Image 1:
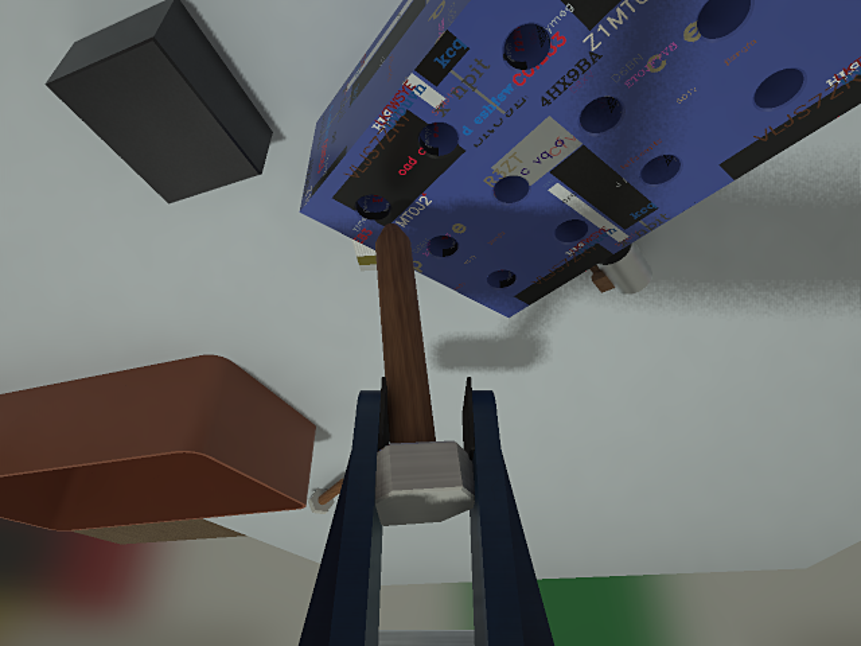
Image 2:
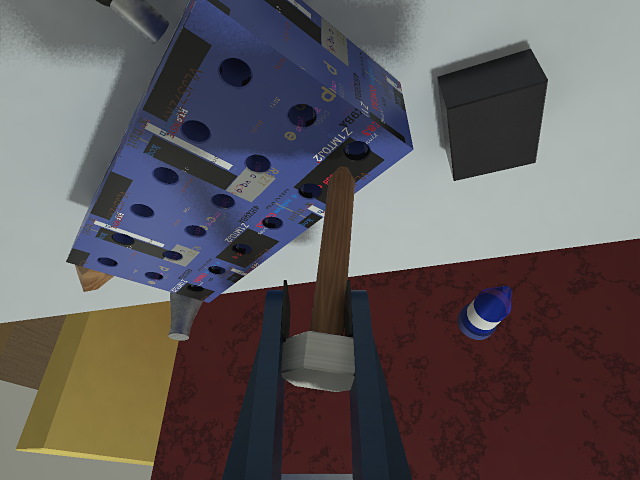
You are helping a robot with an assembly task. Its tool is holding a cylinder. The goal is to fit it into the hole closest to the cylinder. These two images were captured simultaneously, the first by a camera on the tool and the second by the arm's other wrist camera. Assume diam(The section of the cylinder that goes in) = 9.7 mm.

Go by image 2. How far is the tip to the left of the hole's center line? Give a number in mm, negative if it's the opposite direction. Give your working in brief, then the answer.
Tip at (343, 170), hole at (357, 152)
Gap along the axis ≈ 8.9 mm
Pushed straight in, it lands at (342, 153)
Its miss has a component of 15.0 px left
Scale that way ≈ 2.6 px/mm
Offset = 15.0 / 2.6 = 5.8 mm
=> +5.8
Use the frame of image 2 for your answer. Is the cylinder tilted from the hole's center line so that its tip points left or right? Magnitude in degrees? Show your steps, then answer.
Tip at (343, 170)
50 mm back along its center line: (330, 291)
If it were straight, that would be at (349, 291)
The difference has a component of 18.3 px left
At about 3.29 px/mm, that's 18.3 / 3.29 = 5.6 mm
Its tail end leans asin(5.6 / 50) = 6° that way, so its tip points right
=> Right, 6°
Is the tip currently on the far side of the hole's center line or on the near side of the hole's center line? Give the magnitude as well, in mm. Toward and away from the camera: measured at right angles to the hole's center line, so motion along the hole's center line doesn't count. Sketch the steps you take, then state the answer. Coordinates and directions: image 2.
Image 2: tip at (343, 170), hole at (357, 152)
Image 1: tip at (391, 229), hole at (373, 209)
Let g be the gap along the axis, d the offset away from image 2's camera, and s the offset to the right in image 2
s ≈ -5.7 mm
In image 2 it looks 6.2 mm out along the axis: 0.69 g + 0.72 d + 0.02 s = 6.2
In image 1 it looks 4.9 mm out along the axis: 0.69 g - 0.69 d + 0.19 s = 4.9
Solving: g = 8.9 mm, d = 0.2 mm
=> Far side, 0.2 mm
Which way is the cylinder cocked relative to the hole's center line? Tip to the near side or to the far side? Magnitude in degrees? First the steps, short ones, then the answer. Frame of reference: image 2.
If it were straight, the cylinder would be seen about 46° from end-on
It's seen about 47° from end-on
Its tail end leans 47 - 46 = 1° to the far side, so its tip points to the near side
=> Near side, 1°
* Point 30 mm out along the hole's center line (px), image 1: (366, 291)
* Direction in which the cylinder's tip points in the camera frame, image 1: [-0.11, -0.82, 0.56]
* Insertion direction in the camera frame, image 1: [0.00, -0.83, 0.55]
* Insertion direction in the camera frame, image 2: [0.00, -0.83, 0.55]
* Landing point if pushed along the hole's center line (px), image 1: (392, 206)
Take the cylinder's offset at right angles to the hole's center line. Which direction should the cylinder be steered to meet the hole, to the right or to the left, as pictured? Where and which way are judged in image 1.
It should be steered to the left.
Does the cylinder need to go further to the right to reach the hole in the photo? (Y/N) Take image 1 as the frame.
N
